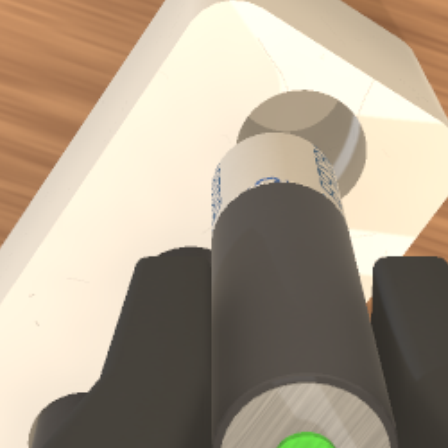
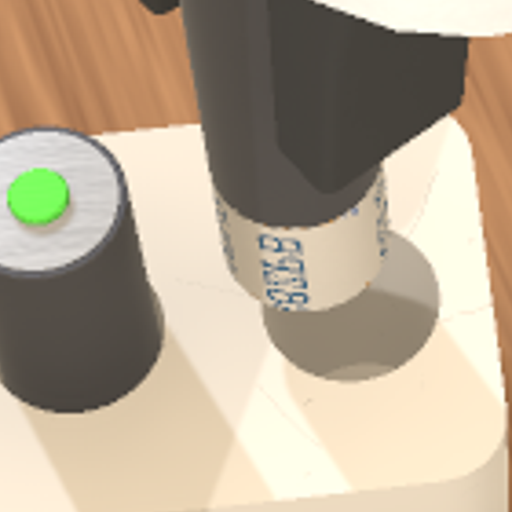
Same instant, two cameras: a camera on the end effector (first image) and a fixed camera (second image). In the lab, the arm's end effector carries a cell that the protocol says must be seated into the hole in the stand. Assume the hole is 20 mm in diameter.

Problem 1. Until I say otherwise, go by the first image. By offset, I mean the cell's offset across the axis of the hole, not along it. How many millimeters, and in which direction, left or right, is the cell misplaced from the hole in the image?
5 mm, left
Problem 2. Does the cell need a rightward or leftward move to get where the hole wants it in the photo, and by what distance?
Rightward, 5 mm
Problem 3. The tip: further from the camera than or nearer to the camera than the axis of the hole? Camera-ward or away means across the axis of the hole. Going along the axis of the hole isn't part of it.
further
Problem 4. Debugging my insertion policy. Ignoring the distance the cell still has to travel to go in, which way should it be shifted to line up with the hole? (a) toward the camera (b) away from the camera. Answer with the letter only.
a
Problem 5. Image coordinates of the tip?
(274, 190)
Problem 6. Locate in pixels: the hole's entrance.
(301, 152)
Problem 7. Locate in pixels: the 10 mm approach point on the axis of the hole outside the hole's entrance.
(305, 177)
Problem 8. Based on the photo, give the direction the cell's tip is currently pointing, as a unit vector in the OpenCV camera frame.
[0.00, -0.29, 0.96]
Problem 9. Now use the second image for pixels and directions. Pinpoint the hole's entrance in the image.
(350, 301)
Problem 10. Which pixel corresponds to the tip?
(306, 238)
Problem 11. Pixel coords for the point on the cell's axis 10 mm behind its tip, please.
(300, 193)
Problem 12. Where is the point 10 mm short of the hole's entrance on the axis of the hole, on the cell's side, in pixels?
(346, 258)
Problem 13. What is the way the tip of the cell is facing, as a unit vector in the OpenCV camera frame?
[0.02, 0.55, 0.84]
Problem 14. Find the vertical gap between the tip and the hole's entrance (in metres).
0.010 m
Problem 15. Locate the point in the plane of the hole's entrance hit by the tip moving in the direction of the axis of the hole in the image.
(312, 283)
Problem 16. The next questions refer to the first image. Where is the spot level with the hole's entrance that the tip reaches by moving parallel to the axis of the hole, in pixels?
(271, 163)
